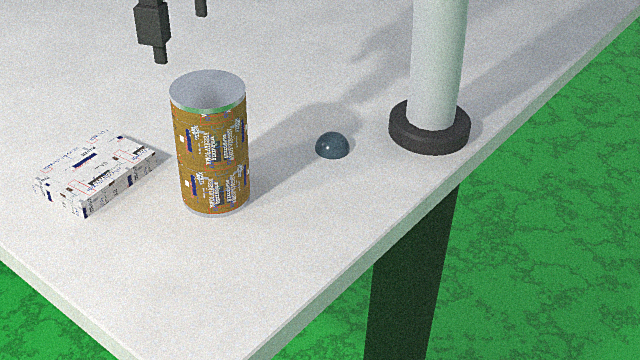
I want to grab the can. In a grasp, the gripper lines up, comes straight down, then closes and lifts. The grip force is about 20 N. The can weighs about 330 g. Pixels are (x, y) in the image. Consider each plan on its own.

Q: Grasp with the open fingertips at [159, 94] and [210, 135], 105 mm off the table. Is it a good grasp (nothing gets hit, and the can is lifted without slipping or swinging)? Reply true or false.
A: false

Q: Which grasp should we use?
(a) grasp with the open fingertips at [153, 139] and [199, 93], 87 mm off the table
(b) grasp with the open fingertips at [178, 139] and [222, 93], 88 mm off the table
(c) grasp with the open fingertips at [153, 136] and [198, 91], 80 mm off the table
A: (b)

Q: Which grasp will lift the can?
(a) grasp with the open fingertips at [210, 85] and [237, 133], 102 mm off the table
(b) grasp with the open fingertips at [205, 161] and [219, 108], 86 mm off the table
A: (a)

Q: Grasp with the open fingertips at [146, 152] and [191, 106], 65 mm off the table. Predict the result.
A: The fingers miss it, and close on air.

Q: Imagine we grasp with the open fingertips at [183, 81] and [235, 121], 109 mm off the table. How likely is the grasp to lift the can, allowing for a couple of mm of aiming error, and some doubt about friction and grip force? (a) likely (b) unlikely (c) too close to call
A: a

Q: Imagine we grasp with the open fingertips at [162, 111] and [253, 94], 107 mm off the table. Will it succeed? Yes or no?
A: Yes

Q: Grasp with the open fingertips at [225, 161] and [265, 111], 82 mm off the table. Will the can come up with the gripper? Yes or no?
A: No

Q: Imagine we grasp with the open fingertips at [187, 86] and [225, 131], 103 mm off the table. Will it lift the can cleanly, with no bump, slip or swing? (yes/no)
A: yes

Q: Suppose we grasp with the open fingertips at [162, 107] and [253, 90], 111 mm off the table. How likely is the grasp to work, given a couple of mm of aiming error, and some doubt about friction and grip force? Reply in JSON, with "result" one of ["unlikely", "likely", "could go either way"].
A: {"result": "likely"}
